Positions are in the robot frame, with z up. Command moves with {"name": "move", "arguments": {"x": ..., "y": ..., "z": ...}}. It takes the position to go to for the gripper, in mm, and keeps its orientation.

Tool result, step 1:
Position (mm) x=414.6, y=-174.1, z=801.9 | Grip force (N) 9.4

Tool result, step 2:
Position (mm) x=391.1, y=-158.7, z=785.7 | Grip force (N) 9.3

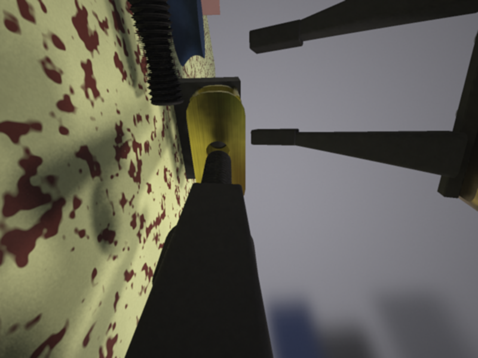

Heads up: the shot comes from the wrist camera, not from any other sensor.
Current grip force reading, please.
9.3 N

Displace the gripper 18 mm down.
{"name": "move", "arguments": {"x": 391.1, "y": -158.7, "z": 767.7}}

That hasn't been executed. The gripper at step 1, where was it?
x=414.6, y=-174.1, z=801.9
